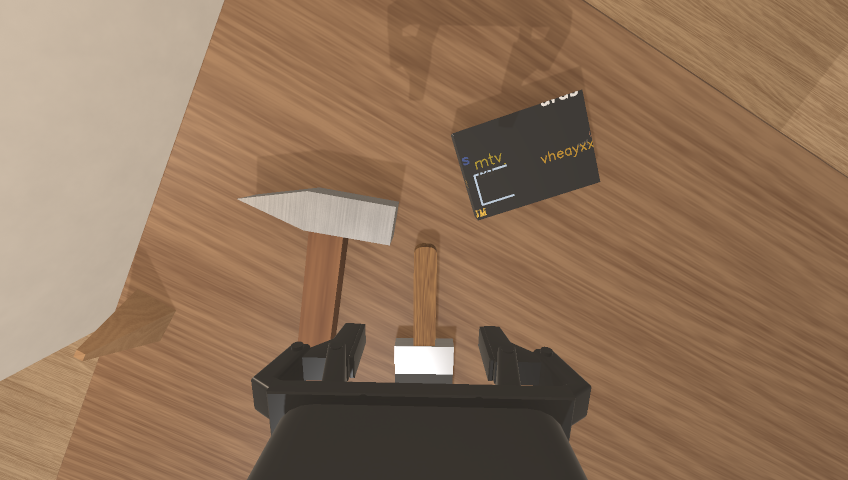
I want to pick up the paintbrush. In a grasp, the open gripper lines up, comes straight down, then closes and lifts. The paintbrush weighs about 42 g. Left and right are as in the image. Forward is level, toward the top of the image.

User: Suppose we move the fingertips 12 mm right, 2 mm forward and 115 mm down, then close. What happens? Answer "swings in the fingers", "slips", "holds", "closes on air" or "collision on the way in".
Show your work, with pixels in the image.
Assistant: Open fingertips: (406, 255) and (471, 257)
Their height above the table: 5 mm
Way in: clear.
The fingers overlap it by 7 mm from their tips.
Width at the pads: 18 mm
Once gripped, the pads press on it head-on.
Weight: about 42 g
Center of mass: (424, 350), 83 mm horizontally from the middle of where it's gripped
The pads can hold that.
Answer: holds
